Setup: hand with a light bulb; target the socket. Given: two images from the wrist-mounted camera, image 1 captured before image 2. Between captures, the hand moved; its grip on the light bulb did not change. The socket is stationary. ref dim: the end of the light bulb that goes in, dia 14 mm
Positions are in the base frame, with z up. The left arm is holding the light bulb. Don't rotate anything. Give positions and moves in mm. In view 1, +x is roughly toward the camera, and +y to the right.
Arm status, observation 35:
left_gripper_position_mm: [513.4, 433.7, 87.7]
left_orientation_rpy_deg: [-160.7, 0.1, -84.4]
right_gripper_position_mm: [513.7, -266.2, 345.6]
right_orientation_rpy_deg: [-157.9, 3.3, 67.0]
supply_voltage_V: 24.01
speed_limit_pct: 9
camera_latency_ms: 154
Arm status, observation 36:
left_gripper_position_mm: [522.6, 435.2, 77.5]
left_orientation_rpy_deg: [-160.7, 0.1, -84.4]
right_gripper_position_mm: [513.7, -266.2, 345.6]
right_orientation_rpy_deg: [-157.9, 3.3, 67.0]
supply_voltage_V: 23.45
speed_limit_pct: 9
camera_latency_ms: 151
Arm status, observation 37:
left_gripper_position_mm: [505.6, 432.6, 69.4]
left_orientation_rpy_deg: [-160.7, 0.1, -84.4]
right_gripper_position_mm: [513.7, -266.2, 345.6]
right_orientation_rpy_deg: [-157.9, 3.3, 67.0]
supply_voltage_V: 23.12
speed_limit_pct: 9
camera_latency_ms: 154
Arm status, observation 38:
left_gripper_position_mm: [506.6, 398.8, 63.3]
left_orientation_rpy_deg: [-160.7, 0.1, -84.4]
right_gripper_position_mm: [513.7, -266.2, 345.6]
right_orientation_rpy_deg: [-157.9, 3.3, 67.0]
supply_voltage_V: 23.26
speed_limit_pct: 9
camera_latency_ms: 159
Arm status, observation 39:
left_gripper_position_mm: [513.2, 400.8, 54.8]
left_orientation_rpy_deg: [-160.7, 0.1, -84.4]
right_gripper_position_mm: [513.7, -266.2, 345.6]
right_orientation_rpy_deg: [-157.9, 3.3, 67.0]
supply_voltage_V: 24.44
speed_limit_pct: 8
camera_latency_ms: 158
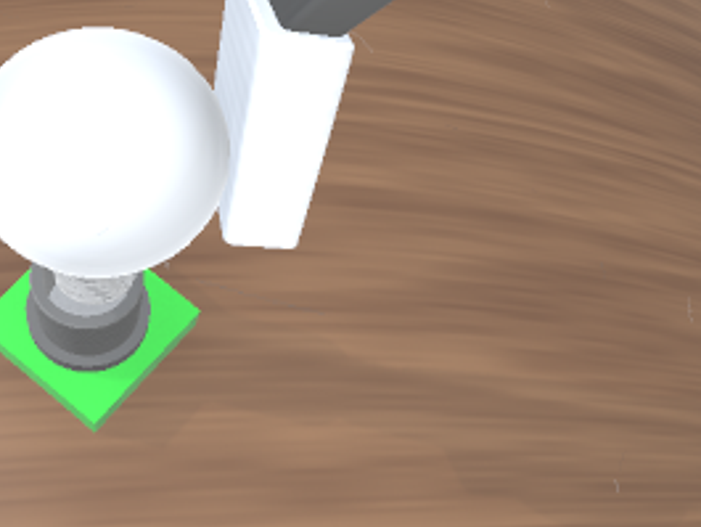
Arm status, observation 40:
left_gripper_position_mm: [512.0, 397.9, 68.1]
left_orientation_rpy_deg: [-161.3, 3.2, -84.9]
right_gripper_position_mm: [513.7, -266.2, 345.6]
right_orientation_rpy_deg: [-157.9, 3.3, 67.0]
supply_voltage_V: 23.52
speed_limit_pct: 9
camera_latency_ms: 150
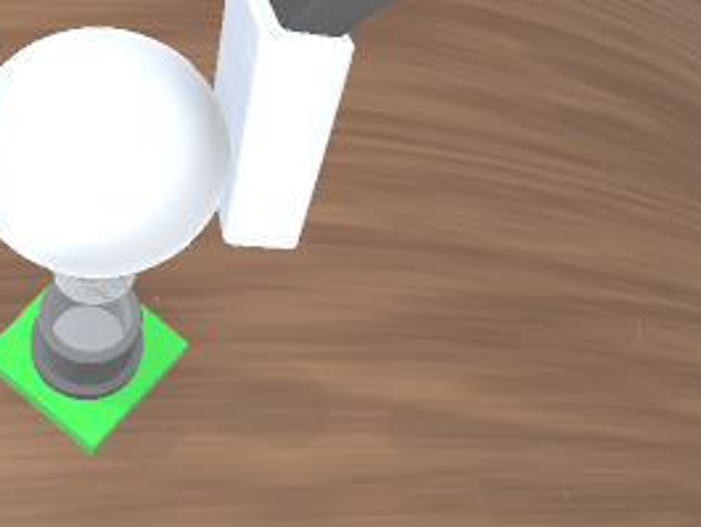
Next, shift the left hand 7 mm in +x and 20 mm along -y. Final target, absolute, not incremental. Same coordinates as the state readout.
[519.0, 377.9, 68.1]
